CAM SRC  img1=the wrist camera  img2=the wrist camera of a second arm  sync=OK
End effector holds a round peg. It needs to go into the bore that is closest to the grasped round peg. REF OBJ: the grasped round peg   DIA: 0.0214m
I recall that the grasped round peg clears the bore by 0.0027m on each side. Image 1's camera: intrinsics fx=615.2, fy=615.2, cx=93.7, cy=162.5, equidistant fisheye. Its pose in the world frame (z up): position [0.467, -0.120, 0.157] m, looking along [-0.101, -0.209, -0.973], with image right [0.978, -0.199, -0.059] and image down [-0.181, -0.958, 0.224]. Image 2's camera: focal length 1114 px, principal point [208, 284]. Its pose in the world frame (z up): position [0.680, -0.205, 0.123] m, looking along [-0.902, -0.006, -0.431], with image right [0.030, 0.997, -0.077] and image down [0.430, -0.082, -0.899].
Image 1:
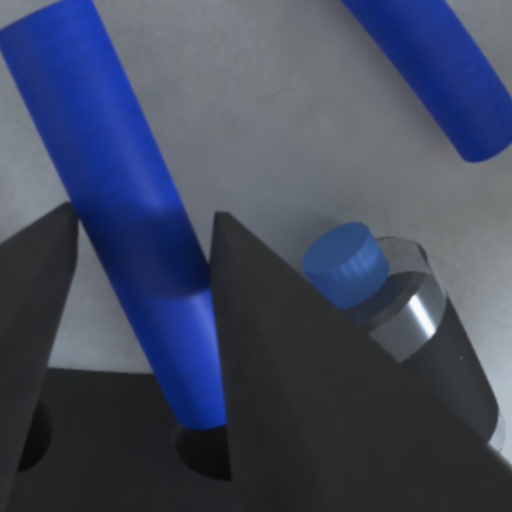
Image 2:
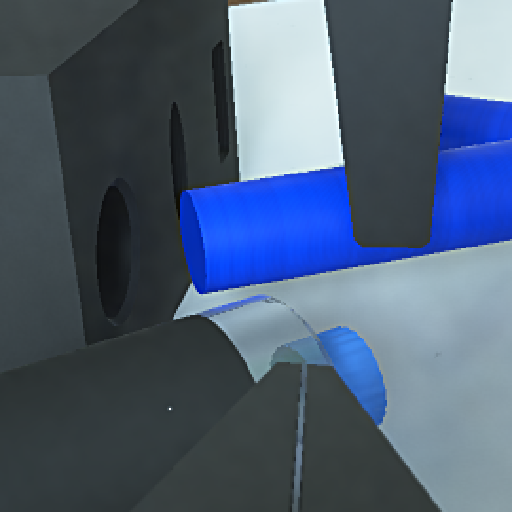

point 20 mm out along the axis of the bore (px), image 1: [240, 378]
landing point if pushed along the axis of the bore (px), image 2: [126, 241]
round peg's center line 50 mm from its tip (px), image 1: [134, 218]
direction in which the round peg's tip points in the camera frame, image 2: [-0.97, 0.17, -0.20]
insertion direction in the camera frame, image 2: [-0.97, -0.02, 0.22]
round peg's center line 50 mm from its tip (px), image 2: [420, 204]
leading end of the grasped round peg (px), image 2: [192, 242]
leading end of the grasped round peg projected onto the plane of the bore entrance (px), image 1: [208, 443]
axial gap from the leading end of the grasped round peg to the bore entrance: 13.9 mm
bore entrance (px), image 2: [119, 252]

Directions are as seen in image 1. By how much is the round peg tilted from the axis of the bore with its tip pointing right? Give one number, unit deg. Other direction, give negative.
26
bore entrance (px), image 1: [228, 443]

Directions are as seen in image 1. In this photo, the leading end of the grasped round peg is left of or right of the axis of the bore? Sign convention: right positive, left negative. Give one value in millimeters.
-5.0

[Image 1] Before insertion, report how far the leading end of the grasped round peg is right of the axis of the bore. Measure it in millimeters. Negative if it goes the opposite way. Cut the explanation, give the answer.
-5.0
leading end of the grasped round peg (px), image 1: [216, 398]
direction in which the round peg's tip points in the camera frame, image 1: [0.41, 0.89, 0.17]
